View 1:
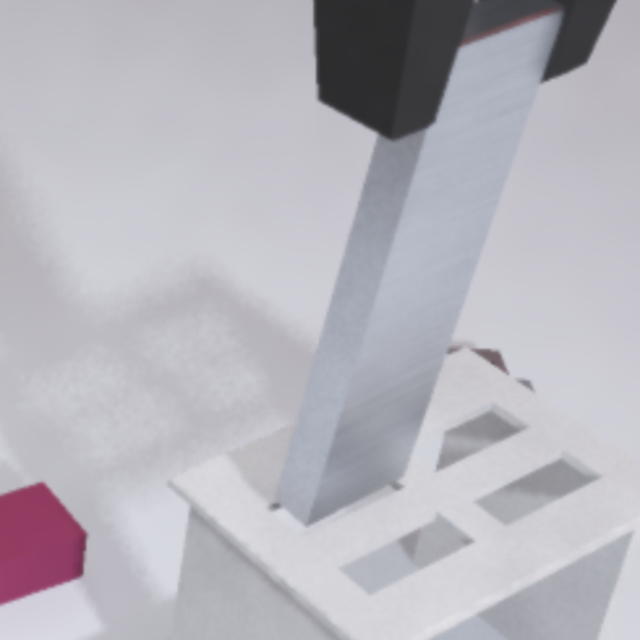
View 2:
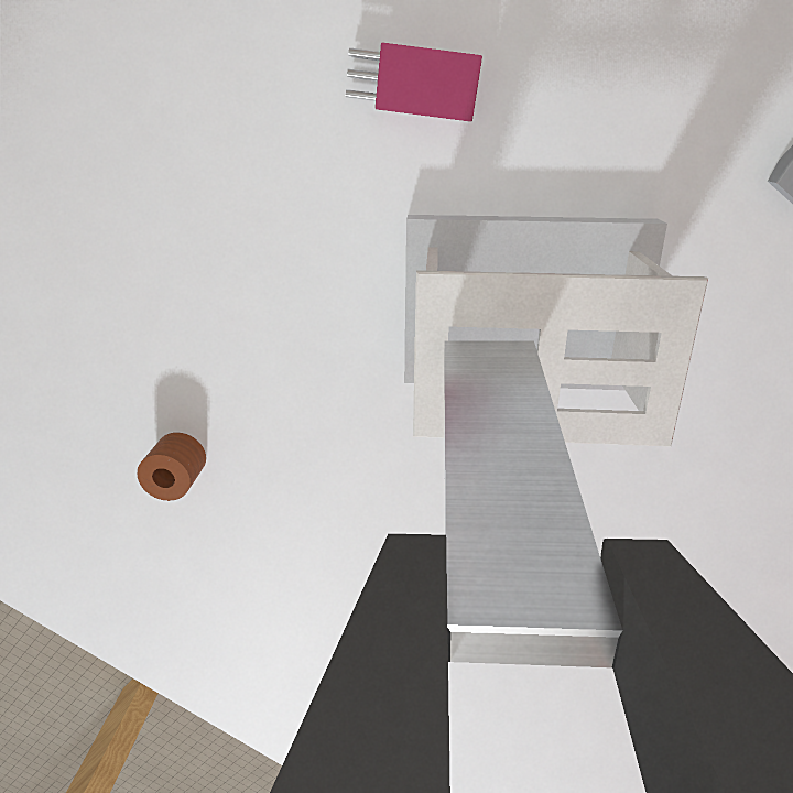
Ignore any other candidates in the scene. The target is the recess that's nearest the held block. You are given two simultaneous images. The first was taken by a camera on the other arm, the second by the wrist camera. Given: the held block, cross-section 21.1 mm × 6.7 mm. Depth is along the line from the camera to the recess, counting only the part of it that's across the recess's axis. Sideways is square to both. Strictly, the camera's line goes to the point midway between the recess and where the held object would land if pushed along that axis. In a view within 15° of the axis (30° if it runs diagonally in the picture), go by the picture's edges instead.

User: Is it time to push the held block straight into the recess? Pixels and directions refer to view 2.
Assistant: No. Tilt the held block's back end 5° closer to the camera, pivoting on its tip. Shift the held block 2 mm right and 1 mm closer to the camera. Then guide it straight in.

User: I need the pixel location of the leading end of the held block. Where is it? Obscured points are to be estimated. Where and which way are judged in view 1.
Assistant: (338, 490)

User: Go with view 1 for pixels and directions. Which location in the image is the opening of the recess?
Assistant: (335, 497)

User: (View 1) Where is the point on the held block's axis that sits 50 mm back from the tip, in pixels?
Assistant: (420, 231)

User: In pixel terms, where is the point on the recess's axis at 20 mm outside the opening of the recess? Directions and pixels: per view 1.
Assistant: (357, 395)

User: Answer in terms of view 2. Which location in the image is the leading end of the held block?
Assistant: (488, 352)

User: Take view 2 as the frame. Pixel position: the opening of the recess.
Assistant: (493, 342)

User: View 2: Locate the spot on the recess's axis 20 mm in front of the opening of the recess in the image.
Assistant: (500, 374)

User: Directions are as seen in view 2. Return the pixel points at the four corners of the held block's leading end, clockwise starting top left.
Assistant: (446, 341), (531, 341), (529, 363), (446, 362)

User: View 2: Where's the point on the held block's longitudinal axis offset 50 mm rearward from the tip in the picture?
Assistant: (506, 479)

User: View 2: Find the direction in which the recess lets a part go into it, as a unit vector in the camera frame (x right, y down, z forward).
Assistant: [0.07, -0.42, 0.90]

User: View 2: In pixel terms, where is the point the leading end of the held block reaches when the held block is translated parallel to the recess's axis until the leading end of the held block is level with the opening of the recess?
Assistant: (487, 347)

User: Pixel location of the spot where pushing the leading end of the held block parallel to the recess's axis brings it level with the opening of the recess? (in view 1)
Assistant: (335, 505)
